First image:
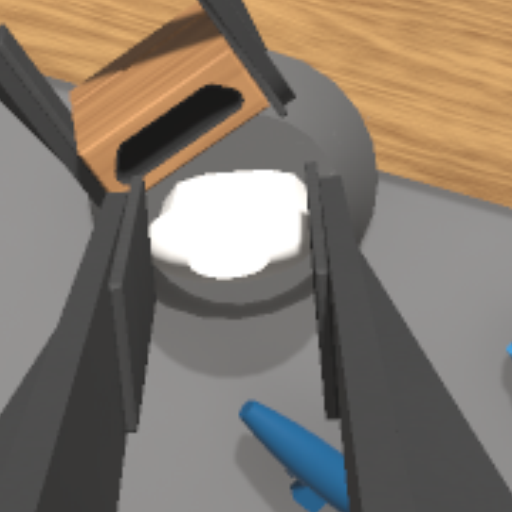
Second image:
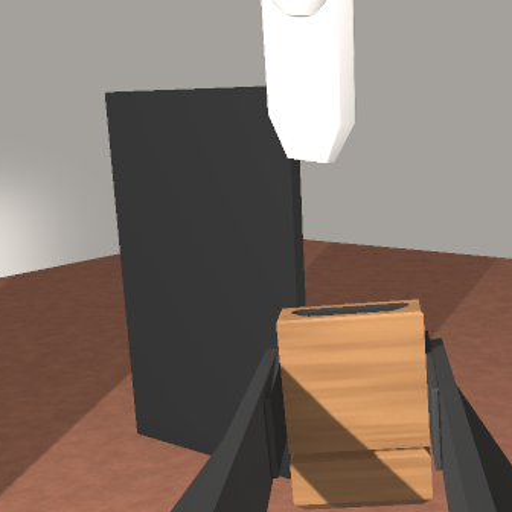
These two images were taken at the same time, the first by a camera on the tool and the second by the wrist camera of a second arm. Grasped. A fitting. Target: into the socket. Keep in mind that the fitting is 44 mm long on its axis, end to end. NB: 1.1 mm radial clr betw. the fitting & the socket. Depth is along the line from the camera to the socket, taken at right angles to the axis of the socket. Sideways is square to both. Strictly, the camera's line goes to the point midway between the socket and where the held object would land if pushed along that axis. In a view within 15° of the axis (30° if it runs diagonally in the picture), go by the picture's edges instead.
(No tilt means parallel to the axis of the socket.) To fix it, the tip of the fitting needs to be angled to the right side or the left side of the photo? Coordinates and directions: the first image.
It needs to be angled to the left side.
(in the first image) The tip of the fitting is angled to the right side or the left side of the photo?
It is angled to the right side.
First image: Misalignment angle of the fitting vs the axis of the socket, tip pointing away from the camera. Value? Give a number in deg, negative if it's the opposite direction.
9
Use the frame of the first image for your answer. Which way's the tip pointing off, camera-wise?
Away from the camera.
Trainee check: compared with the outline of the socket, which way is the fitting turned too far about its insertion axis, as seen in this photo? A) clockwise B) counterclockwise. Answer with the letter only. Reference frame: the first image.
A
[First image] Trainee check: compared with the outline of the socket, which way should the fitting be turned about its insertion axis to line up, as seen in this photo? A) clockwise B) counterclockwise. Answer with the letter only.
B
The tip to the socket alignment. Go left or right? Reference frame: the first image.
Left
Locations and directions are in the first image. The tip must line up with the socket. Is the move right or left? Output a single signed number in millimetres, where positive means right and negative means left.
-5.4
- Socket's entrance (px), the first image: (174, 130)
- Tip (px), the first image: (237, 177)
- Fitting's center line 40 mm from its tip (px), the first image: (230, 251)
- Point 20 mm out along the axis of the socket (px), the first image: (189, 173)
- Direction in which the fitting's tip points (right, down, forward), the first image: [0.08, -0.20, 0.98]
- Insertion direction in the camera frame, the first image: [-0.06, -0.31, 0.95]
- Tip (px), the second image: (309, 159)
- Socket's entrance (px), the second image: (349, 310)
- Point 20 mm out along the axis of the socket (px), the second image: (341, 194)
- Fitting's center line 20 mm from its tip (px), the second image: (303, 35)
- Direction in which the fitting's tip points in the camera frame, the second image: [0.04, 0.89, 0.45]
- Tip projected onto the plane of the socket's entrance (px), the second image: (321, 309)
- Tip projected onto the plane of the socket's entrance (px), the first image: (213, 120)
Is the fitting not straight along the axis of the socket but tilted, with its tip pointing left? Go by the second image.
Yes
